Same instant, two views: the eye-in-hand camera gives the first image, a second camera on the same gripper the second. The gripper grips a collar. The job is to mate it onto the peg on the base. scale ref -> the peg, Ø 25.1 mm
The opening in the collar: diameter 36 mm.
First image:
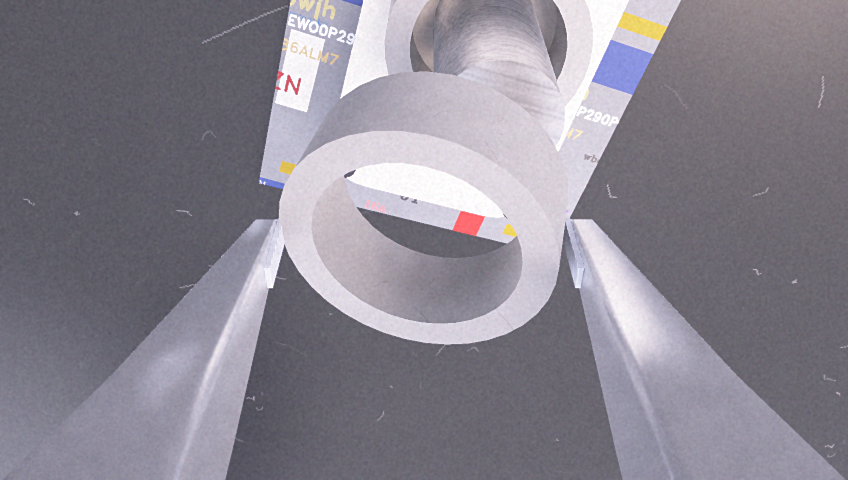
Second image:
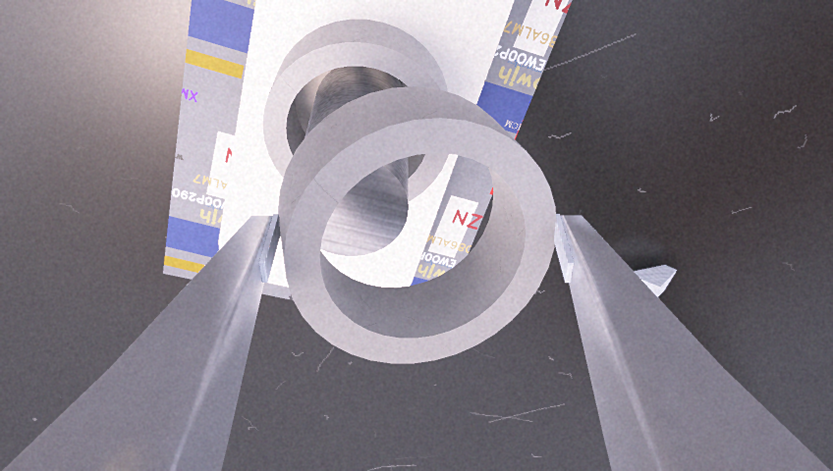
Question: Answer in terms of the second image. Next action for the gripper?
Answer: Swing the collar's back end 12 deg left and 7 deg farther from the camera, pivoting on its leading end. Shift the collar 11 mm left and 8 mm farther from the camera. Then guide it straight on.
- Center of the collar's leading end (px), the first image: (437, 186)
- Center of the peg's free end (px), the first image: (498, 122)
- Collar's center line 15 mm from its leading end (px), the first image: (417, 241)
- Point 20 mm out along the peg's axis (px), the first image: (507, 179)
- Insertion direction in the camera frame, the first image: [0.01, -0.61, 0.80]
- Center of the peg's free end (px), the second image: (349, 208)
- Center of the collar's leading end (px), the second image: (404, 207)
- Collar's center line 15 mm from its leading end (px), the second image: (422, 245)
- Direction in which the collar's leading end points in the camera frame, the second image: [-0.23, -0.47, 0.85]
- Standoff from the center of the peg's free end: 11 mm
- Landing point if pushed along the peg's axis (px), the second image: (404, 178)
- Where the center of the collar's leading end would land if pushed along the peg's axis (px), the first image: (437, 155)
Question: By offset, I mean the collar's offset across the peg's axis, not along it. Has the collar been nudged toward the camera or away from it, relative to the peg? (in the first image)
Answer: Away from it
